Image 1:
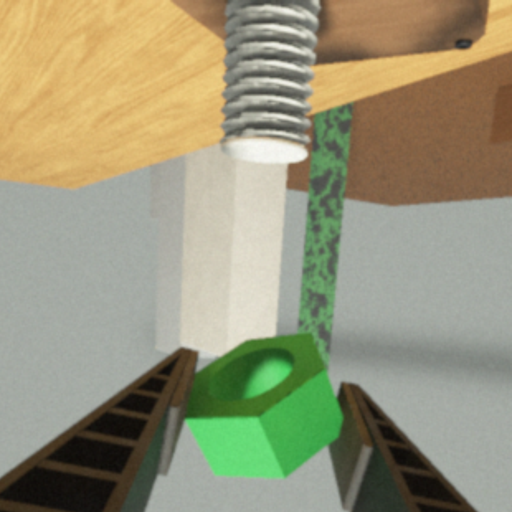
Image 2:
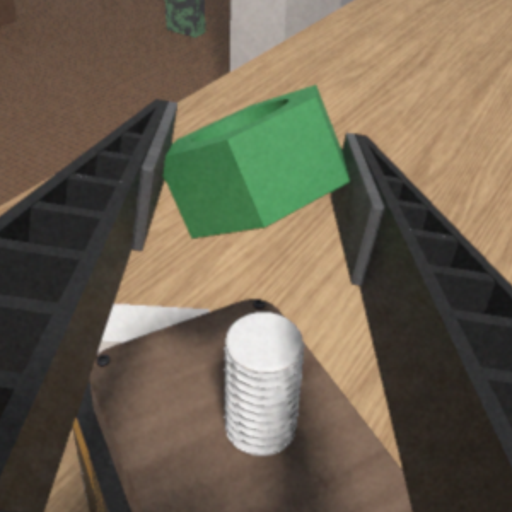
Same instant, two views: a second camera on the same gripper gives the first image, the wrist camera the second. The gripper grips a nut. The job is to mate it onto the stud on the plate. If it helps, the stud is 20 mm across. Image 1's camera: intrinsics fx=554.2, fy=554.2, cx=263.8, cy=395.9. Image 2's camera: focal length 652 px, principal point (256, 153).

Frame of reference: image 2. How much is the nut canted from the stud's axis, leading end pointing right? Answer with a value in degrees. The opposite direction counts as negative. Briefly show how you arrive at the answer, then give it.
Leading end at (272, 197)
10 mm back along its center line: (253, 152)
If it were straight, that would be at (274, 154)
The difference has a component of 21.3 px left
At about 5.1 px/mm, that's 21.3 / 5.1 = 4.2 mm
Its rear end leans asin(4.2 / 10) = 25° that way, so its leading end points right
So: 25
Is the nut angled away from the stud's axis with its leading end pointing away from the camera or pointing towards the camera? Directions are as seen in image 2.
towards
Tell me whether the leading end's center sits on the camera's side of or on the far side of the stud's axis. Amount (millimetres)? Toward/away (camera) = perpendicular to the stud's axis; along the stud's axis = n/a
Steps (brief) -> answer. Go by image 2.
Image 2: leading end at (272, 197), stud at (264, 339)
Image 1: leading end at (251, 372), stud at (263, 154)
Let g be the gap along the axis, d the offset away from image 2's camera, and s the offset to the right in image 2
s ≈ 0.2 mm
In image 2 it looks 27.5 mm out along the axis: 0.69 g + 0.73 d = 27.5
In image 1 it looks 45.5 mm out along the axis: 0.98 g + 0.19 d - 0.01 s = 45.5
Solving: g = 47.9 mm, d = -7.6 mm
So: camera's side, 7.6 mm
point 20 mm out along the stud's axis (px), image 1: (258, 248)
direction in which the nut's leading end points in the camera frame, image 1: [-0.34, -0.79, -0.50]
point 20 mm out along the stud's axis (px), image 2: (267, 277)
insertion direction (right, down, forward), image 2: [-0.03, 0.86, 0.51]
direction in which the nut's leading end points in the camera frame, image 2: [0.38, 0.91, 0.18]
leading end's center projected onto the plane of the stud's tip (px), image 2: (264, 361)
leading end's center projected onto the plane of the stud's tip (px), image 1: (264, 147)
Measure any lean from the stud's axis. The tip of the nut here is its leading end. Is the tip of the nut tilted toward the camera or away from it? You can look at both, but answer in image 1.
toward
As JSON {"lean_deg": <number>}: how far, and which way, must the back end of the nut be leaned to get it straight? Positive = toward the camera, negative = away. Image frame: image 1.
{"lean_deg": 20}
